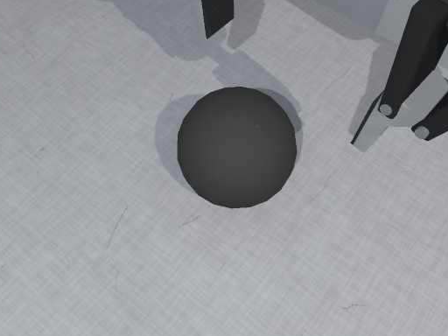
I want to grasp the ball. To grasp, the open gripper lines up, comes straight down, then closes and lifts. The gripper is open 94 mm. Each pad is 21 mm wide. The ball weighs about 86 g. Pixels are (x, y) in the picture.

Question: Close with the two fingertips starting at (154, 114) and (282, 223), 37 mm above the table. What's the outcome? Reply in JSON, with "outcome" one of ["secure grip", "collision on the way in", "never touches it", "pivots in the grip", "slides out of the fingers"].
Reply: {"outcome": "secure grip"}
